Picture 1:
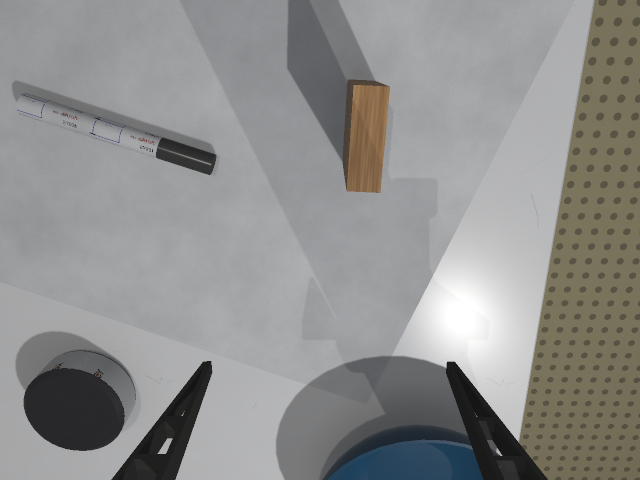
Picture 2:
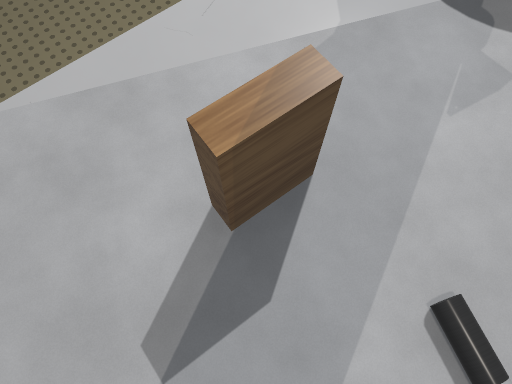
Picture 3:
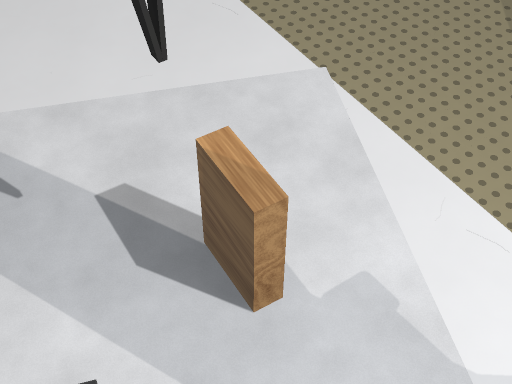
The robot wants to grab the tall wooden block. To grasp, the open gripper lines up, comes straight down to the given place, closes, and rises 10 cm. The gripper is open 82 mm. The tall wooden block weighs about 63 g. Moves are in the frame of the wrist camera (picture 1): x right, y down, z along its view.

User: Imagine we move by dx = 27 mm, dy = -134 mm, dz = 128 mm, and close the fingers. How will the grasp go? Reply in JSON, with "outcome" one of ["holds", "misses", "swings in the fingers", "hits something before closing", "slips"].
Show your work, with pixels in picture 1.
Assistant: Open fingertips: (301, 94) and (436, 93)
Their height above the table: 56 mm
Way in: clear.
The fingers overlap it by 33 mm from their tips.
Width at the pads: 20 mm
Once gripped, the pads press on it head-on.
Weight: about 63 g
Center of mass: (362, 130), 23 mm horizontally from the middle of where it's gripped
The pads can hold that.
Answer: {"outcome": "holds"}

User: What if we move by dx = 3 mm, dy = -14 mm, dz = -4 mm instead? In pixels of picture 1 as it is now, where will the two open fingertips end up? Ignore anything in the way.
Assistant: (218, 328) and (457, 328)

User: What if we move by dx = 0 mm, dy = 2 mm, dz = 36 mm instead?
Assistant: (230, 350) and (424, 350)

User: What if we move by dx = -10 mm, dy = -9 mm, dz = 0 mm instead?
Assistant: (184, 341) and (418, 341)

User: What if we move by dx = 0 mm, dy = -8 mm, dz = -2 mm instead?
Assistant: (210, 346) and (447, 346)

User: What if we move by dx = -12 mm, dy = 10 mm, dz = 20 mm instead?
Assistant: (191, 378) and (401, 379)

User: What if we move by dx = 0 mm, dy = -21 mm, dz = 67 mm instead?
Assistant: (242, 288) and (410, 288)

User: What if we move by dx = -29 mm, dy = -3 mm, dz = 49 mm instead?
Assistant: (171, 331) and (353, 331)

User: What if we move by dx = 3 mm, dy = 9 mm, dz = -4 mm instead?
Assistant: (217, 395) and (457, 396)
